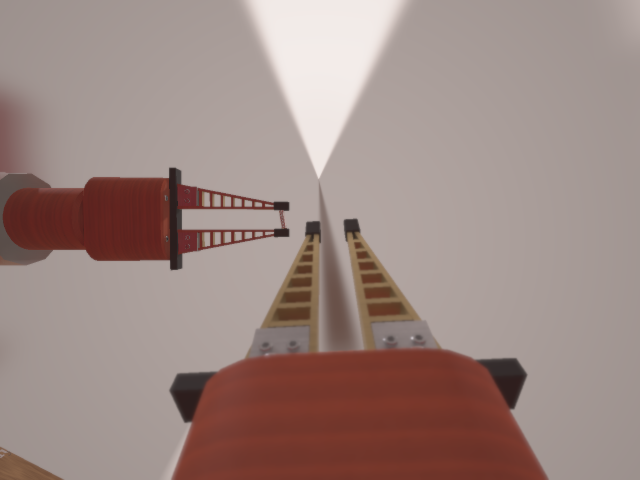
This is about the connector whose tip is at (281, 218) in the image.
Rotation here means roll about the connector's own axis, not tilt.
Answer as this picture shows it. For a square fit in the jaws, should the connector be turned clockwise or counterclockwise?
clockwise
